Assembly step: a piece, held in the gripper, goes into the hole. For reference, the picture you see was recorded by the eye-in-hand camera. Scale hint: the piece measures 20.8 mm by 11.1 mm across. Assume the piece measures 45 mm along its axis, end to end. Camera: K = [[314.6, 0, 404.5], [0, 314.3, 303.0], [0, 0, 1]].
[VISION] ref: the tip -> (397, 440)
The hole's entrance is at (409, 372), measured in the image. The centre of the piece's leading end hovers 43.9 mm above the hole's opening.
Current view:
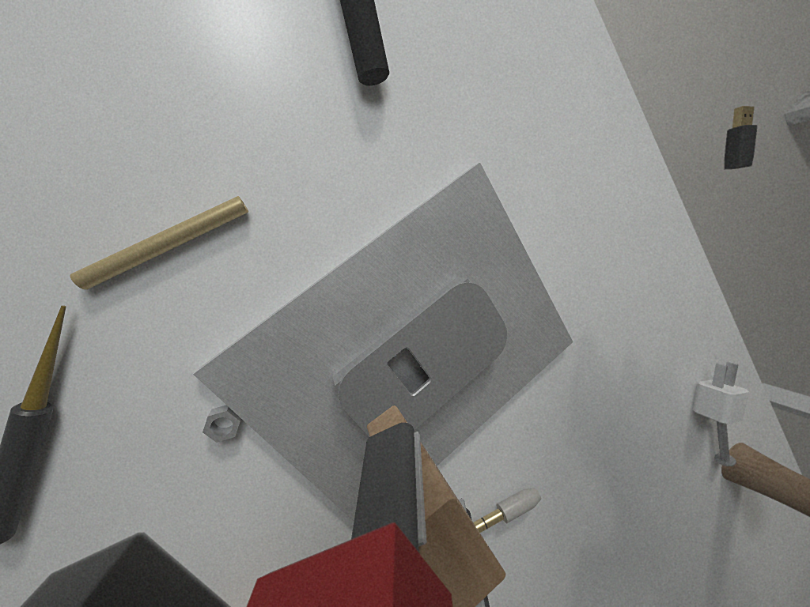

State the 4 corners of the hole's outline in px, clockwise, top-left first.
(386, 363), (406, 347), (431, 379), (412, 396)
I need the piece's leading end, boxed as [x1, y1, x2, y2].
[365, 404, 428, 475]
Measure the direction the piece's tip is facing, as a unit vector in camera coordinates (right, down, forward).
[-0.26, -0.05, 0.96]
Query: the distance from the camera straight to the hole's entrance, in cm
14.9 cm
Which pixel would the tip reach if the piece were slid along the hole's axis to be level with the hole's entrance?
(369, 384)
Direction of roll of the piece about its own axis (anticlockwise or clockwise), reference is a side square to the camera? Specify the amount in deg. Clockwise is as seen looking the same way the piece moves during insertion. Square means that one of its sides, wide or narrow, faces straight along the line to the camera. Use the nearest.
anticlockwise, 7 degrees
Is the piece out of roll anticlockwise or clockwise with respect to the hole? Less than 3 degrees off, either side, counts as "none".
clockwise
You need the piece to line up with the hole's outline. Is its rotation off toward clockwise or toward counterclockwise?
It's off toward clockwise.
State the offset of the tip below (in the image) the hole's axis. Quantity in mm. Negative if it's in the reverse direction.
+3
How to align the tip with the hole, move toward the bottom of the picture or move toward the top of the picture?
up
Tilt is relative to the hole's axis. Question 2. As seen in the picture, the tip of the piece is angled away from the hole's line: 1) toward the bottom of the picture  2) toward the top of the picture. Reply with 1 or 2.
1
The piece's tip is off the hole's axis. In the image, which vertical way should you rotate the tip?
Up
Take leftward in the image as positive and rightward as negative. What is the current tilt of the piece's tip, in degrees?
-3°
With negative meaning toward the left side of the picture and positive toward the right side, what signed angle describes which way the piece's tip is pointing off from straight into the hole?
+3°
